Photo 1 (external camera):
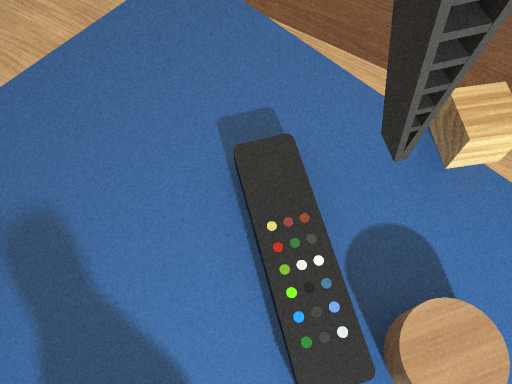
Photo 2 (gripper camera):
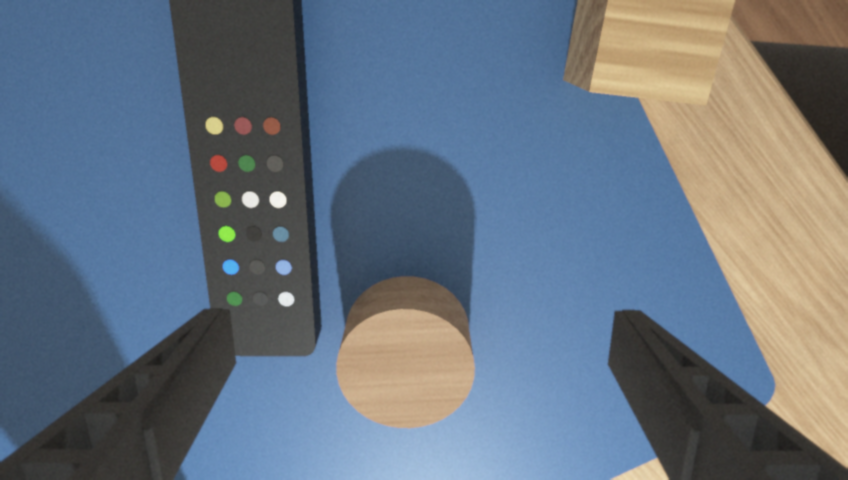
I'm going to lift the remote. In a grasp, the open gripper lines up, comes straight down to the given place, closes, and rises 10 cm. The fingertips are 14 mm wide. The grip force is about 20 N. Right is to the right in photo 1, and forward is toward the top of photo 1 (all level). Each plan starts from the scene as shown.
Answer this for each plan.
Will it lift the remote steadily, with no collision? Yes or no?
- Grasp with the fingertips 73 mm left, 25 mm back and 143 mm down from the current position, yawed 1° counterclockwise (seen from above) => Yes
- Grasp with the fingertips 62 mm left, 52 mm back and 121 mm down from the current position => No
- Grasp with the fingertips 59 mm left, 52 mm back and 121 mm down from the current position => No
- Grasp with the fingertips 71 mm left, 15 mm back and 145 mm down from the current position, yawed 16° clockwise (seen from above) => Yes
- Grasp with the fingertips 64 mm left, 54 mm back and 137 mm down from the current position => Yes
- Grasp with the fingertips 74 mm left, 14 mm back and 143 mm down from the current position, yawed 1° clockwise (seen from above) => Yes
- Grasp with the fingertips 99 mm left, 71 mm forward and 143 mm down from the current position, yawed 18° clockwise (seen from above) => No
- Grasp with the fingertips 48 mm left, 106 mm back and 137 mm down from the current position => No
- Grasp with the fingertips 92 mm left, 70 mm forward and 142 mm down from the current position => Yes
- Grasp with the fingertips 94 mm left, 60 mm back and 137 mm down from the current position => No
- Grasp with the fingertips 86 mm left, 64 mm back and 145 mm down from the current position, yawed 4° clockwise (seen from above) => No
